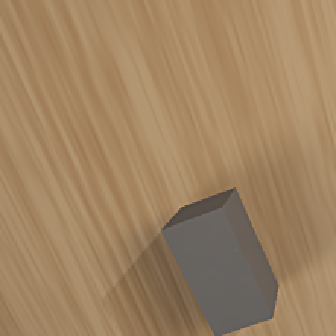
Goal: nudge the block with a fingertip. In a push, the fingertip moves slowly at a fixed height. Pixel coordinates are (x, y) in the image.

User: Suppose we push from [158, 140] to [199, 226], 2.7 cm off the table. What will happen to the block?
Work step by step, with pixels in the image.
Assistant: In the image, it goes mostly down.
The center of mass is at [225, 260]. Projected to the push's height, it's at [221, 271].
The push's line passes through the center of mass.
Pushing down, through the center of mass, slides it with almost no turn.
Answer: It slides along with almost no turn.
